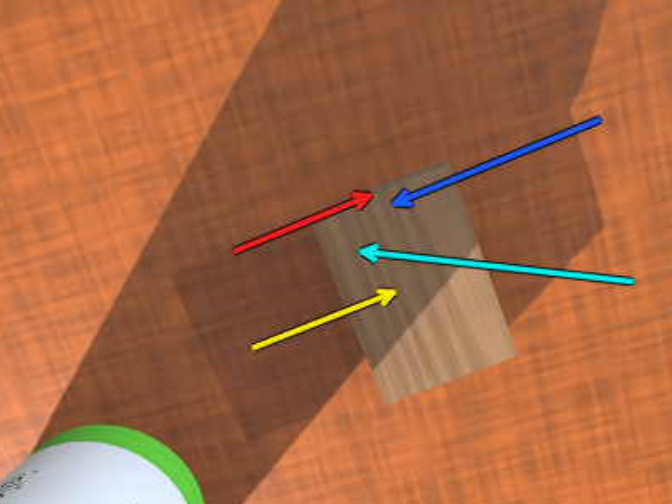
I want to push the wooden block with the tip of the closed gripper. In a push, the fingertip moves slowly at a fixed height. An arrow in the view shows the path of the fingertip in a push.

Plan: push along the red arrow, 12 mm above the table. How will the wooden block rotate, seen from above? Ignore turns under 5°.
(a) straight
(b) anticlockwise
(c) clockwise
c
